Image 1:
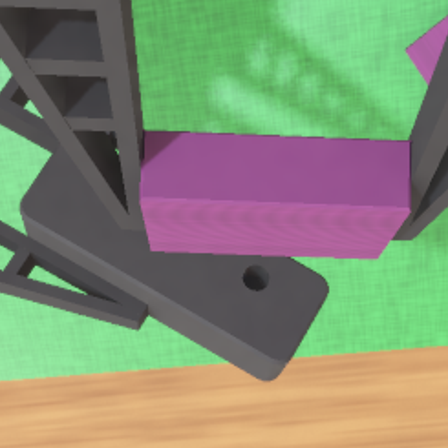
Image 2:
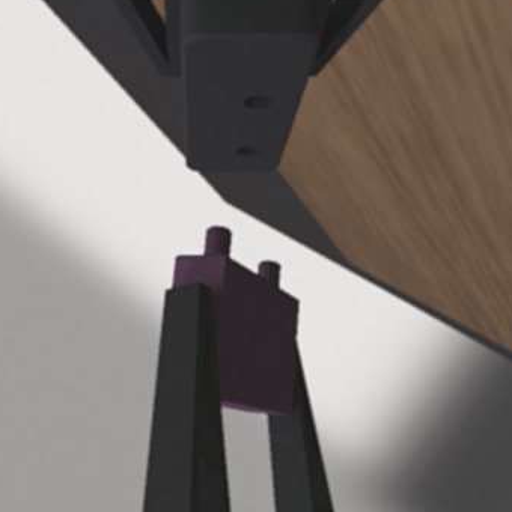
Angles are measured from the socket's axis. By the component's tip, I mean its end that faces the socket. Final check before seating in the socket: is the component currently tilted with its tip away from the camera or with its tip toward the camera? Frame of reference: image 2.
It is tilted with its tip 2° away from the camera.
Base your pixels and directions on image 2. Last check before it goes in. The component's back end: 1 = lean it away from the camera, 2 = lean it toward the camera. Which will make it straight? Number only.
1
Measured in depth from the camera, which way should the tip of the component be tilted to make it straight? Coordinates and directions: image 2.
Toward the camera
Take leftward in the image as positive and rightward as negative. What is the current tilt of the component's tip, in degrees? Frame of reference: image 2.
-6°
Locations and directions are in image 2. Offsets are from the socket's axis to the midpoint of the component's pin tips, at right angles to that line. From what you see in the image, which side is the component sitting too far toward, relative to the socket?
The left
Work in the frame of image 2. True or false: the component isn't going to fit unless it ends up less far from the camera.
True
